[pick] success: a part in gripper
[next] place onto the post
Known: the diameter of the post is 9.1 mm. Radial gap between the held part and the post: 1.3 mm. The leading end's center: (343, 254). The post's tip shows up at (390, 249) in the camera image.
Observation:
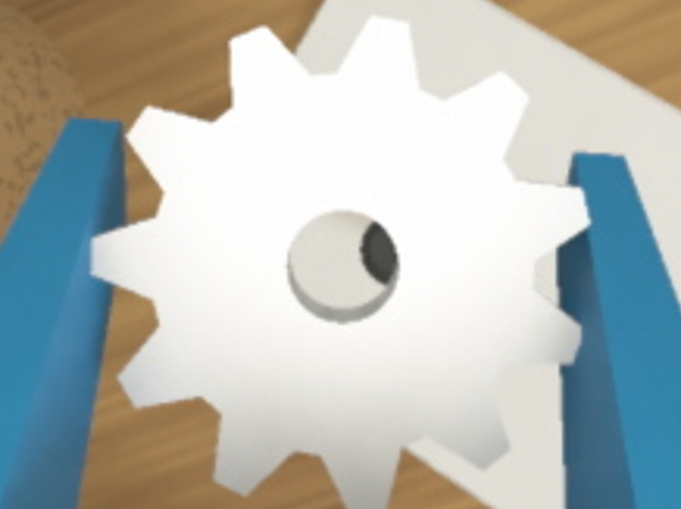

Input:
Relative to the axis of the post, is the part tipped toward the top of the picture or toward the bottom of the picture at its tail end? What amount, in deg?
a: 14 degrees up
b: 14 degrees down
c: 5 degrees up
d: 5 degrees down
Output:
d
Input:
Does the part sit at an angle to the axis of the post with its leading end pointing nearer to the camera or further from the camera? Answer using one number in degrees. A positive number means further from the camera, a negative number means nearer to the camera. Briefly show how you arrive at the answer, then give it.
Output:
Leading end at (343, 254)
10 mm back along its center line: (343, 263)
If it were straight, that would be at (311, 251)
The difference has a component of 30.9 px nearer to the camera
At about 9.13 px/mm, that's 30.9 / 9.13 = 3.4 mm
Its tail end leans asin(3.4 / 10) = 20° that way, so its leading end points further from the camera
Final answer: 20
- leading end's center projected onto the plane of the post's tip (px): (392, 260)
